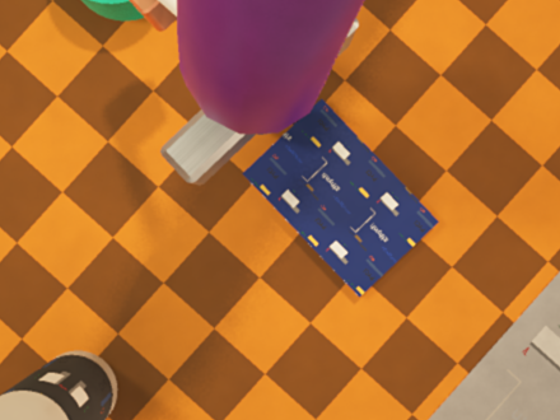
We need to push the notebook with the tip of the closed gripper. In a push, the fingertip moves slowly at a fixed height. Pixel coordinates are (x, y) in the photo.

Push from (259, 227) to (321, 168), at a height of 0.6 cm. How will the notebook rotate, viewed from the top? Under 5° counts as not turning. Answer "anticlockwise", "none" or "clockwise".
clockwise
